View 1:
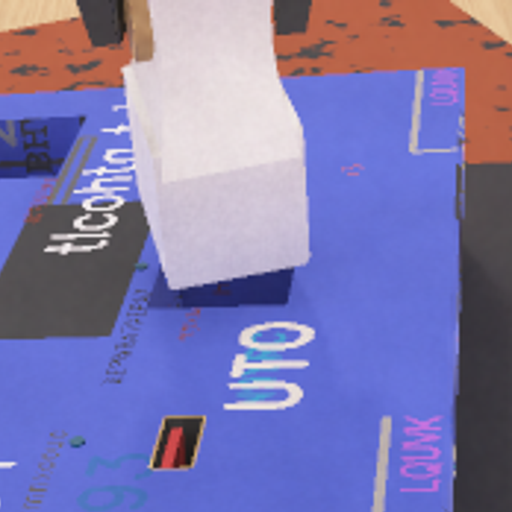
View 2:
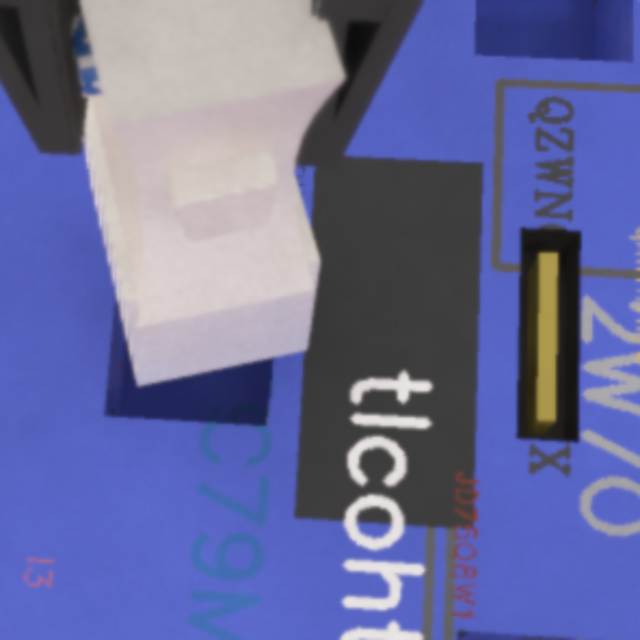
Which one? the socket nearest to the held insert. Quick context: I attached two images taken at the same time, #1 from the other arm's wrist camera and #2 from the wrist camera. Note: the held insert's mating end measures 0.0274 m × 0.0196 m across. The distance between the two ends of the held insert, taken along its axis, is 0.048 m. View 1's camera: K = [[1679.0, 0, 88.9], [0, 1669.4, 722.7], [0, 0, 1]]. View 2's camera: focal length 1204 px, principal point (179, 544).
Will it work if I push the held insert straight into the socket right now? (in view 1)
No. Swing the held insert's back end 7° away from the viewer, pivoting on its tip. Roll it 17° clockwise, as seen from its back end. Move the held insert 0.001 m to the right and 0.003 m away from the viewer. Then guide it straight in.
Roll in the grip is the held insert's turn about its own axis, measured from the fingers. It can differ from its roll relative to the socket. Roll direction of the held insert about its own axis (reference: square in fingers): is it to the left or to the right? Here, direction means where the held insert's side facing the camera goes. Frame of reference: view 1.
right
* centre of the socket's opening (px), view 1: (227, 264)
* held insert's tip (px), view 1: (221, 230)
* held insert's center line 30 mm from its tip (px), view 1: (201, 23)
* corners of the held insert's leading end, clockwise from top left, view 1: (143, 199), (267, 174), (305, 264), (171, 290)
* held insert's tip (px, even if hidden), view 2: (195, 270)
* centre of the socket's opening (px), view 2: (194, 313)
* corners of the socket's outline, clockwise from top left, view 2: (123, 204), (282, 212), (268, 426), (103, 416)
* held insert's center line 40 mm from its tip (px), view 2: (187, 22)
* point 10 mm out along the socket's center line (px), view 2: (192, 278)
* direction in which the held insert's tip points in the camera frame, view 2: [0.03, 0.32, 0.95]
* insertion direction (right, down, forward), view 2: [0.04, 0.20, 0.98]
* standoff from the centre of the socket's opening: 0.006 m
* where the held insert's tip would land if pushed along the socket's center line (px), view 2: (197, 293)
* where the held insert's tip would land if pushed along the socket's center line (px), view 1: (224, 272)
